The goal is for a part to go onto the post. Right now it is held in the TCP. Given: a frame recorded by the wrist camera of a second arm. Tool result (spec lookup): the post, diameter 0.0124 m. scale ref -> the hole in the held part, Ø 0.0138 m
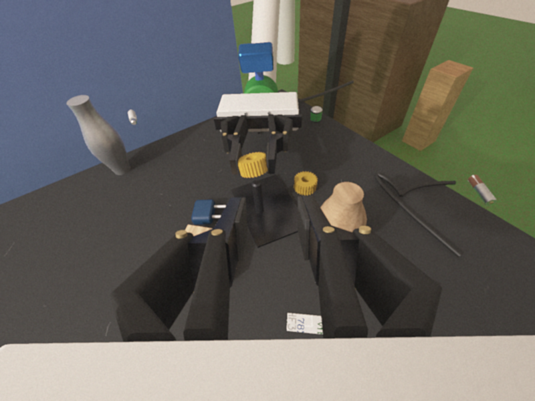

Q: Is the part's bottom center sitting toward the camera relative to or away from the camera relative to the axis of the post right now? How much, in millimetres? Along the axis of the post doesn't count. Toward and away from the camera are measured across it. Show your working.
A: Bottom at (254,171), post at (256,182)
Gap along the axis ≈ 19.4 mm
Pushed straight on, it lands at (256,182)
Its miss has a component of 0.0 px away from the camera
Scale that way ≈ 0.54 px/mm
Offset = 0.0 / 0.54 = 0.0 mm
=> 0.0 mm

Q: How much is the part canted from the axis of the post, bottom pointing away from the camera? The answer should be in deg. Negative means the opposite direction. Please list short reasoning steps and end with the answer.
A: Bottom at (254,171)
10 mm back along its center line: (253,164)
If it were straight, that would be at (254,165)
The difference has a component of 1.9 px away from the camera
At about 0.54 px/mm, that's 1.9 / 0.54 = 3.5 mm
Its upper end leans asin(3.5 / 10) = 20° that way, so its bottom points toward the camera
=> -20

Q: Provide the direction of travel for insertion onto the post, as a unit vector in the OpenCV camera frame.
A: [0.06, 0.65, 0.76]

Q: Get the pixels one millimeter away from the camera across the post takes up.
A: 0.5

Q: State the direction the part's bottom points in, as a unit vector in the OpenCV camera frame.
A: [0.21, 0.85, 0.48]
